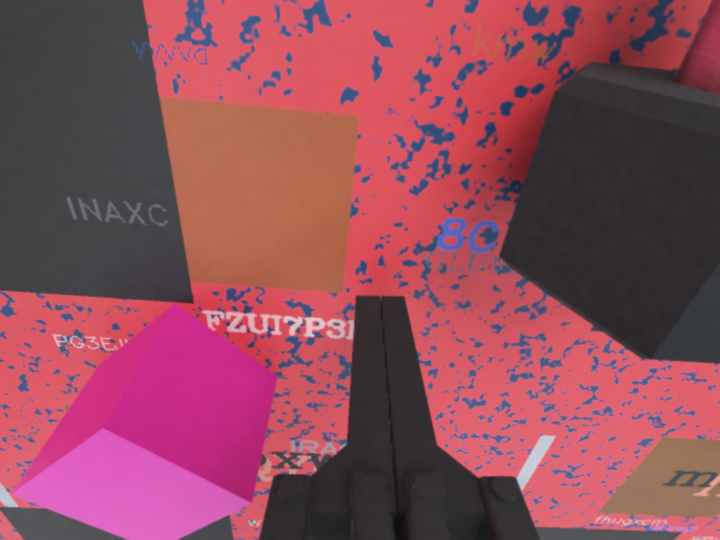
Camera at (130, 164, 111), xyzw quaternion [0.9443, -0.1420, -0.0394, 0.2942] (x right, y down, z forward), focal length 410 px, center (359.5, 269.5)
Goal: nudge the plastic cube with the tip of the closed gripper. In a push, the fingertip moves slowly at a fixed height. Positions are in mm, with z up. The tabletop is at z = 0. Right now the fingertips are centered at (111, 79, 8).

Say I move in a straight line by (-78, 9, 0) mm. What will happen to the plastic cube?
It slides, and turns counterclockwise by about 40° (seen from above).

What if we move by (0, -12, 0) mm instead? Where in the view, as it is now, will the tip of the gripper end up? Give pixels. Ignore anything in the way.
(388, 336)

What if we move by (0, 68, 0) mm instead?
(302, 97)
